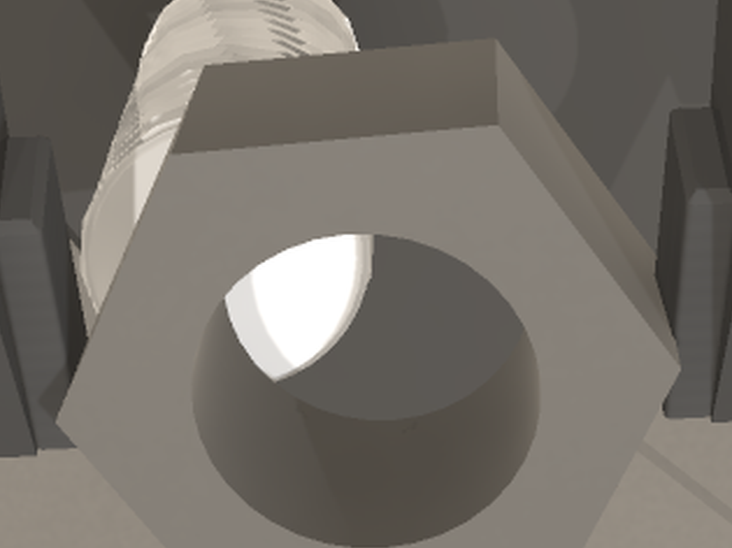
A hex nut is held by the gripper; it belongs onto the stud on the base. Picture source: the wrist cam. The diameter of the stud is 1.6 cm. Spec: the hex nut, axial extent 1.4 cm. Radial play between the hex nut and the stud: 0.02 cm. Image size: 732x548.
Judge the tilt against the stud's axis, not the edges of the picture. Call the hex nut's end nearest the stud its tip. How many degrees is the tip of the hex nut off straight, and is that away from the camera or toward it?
4°, toward the camera
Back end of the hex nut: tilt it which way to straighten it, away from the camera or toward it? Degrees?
Toward the camera, 4°
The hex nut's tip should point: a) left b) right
a
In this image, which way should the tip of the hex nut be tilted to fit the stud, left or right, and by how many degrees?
Left, 3 degrees
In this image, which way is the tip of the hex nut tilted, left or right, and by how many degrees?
Right, 3 degrees
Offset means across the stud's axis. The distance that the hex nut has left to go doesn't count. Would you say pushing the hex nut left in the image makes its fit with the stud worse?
No
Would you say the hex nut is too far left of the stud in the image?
No
